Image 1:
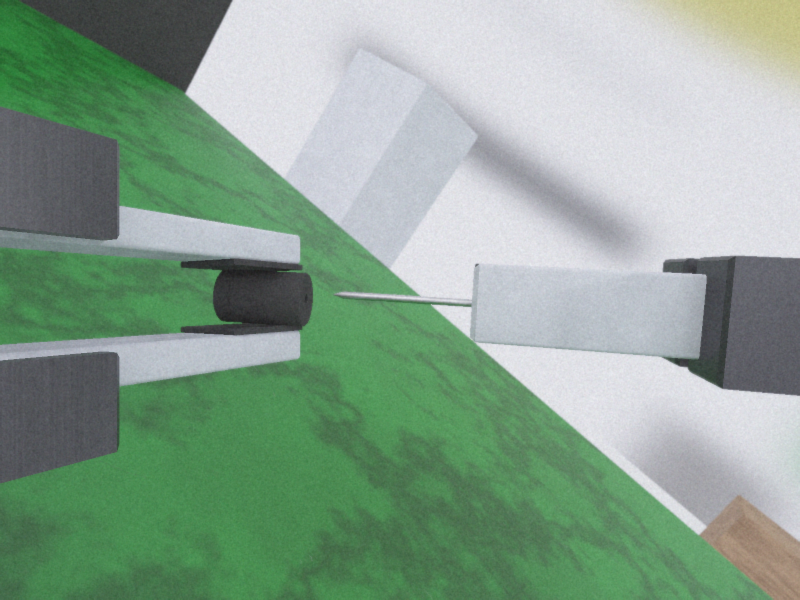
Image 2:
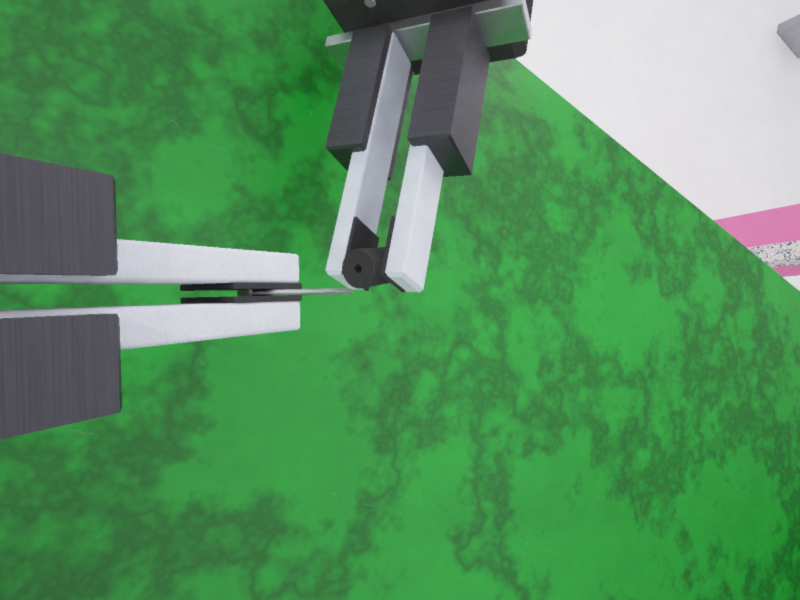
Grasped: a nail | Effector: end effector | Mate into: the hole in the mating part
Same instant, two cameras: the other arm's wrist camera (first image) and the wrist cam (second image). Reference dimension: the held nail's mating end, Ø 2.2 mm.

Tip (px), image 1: (333, 294)
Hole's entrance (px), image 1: (306, 299)
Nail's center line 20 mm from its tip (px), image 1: (399, 298)
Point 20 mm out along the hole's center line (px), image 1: (376, 303)
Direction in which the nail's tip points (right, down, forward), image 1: [-0.98, -0.06, 0.18]
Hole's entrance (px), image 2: (357, 268)
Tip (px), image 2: (353, 291)
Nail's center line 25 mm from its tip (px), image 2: (309, 292)
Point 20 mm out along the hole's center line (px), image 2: (325, 273)
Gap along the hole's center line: 0.0059 m
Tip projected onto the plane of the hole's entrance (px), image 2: (362, 289)
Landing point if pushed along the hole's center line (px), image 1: (313, 293)
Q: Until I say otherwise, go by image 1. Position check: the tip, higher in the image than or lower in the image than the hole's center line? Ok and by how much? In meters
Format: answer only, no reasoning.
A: 0.0019 m higher
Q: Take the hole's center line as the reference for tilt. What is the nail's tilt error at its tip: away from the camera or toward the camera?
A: The tip is off by 5.9° away from the camera.
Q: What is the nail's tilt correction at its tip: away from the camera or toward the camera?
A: The tip needs 5.9° toward the camera.
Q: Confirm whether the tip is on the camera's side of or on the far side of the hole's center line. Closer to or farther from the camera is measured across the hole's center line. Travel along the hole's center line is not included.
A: Far side
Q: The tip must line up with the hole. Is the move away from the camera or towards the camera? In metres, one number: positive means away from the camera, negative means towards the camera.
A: -0.0078
